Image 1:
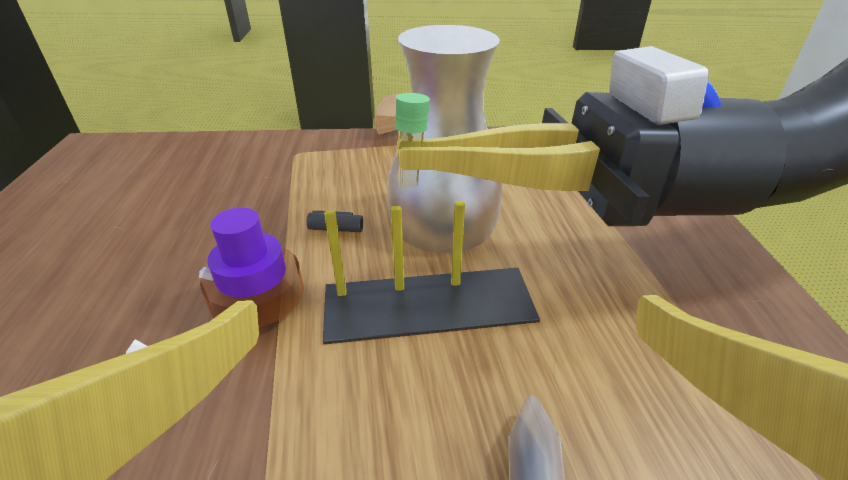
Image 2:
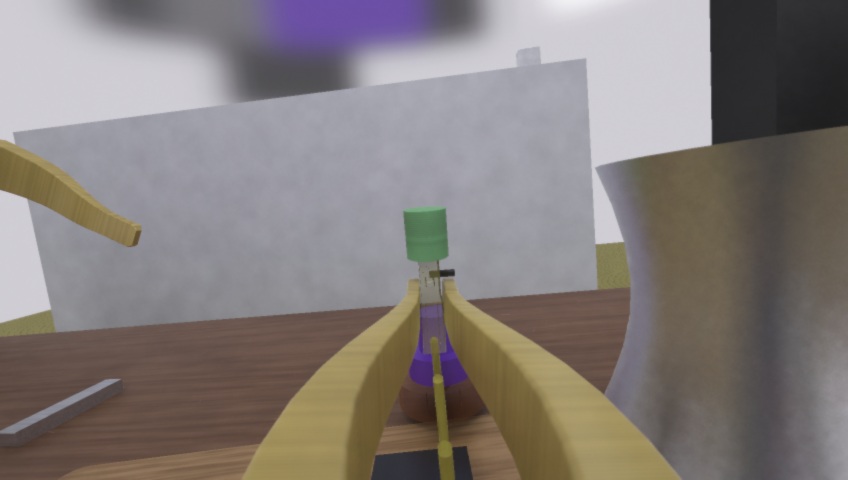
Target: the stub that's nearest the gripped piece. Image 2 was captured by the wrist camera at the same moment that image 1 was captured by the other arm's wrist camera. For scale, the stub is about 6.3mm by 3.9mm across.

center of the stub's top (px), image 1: [395, 206]
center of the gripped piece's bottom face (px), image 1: [407, 183]
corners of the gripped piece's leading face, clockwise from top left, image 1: [398, 180], [416, 180], [417, 187], [399, 187]
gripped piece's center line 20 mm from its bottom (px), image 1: [409, 151]
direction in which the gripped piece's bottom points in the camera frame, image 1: [-0.09, 0.80, 0.59]
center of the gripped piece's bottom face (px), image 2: [434, 346]
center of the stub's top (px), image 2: [437, 376]
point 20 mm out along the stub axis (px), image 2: [432, 326]
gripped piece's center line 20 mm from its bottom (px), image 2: [430, 293]
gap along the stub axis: 15.1 mm
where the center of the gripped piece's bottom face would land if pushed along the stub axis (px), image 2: [438, 387]
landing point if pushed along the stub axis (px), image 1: [408, 206]
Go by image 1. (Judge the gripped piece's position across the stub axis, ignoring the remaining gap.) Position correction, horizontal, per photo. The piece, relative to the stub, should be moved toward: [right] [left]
Left
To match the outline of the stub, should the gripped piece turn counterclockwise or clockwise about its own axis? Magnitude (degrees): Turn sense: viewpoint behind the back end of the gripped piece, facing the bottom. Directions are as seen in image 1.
clockwise, 0.6°
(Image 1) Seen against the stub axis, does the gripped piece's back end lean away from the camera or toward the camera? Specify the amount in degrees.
away, 1.8°
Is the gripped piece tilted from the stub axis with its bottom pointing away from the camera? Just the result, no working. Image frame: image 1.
no
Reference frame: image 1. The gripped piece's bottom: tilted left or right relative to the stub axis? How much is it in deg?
left, 4.4°
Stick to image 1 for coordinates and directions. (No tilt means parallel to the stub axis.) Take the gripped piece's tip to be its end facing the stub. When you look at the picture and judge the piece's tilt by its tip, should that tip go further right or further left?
The tip should go further right.
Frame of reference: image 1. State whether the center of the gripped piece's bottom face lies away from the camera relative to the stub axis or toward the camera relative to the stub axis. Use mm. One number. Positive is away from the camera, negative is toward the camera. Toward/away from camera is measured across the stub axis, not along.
0.4
